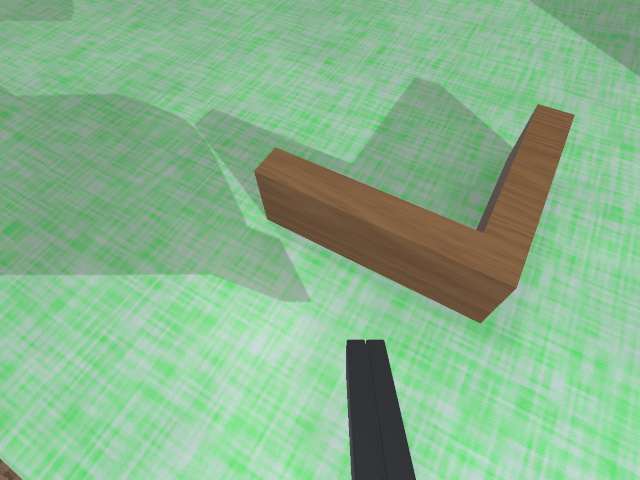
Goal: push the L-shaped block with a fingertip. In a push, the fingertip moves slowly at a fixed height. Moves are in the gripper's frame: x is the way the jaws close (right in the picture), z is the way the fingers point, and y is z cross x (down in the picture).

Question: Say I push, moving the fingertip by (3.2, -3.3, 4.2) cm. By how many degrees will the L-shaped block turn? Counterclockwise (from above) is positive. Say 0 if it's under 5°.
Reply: 0
